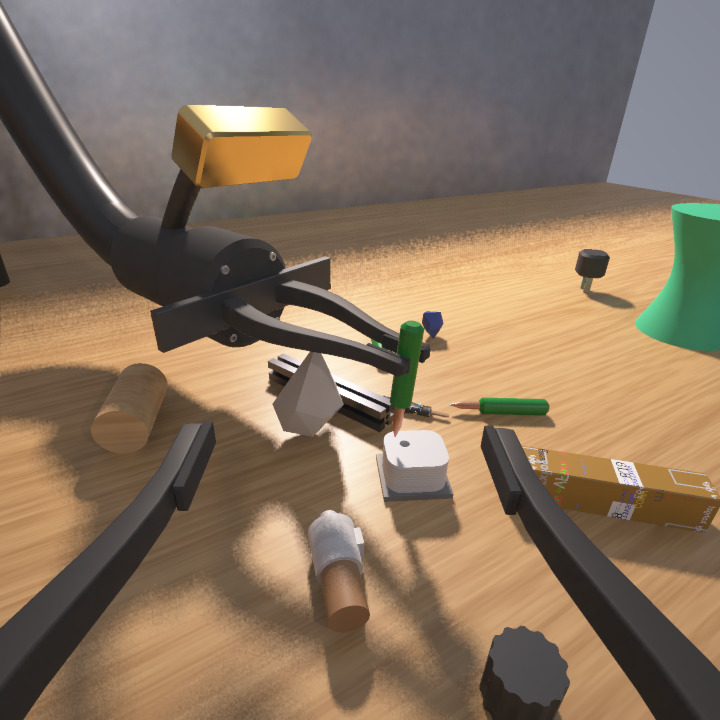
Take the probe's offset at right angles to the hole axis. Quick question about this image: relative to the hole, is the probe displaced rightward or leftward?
It's displaced leftward.
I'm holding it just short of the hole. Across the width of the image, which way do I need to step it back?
To the right.
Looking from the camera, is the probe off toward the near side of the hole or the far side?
Near side
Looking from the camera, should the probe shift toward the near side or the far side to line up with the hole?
Far side
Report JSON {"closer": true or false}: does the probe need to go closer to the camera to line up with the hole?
{"closer": false}
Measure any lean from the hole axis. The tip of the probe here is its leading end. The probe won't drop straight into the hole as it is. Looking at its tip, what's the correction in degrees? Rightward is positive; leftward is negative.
+4°
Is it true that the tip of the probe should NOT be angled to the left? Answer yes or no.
yes
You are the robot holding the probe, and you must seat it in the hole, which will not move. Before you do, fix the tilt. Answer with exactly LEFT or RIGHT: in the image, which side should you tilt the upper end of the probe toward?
LEFT
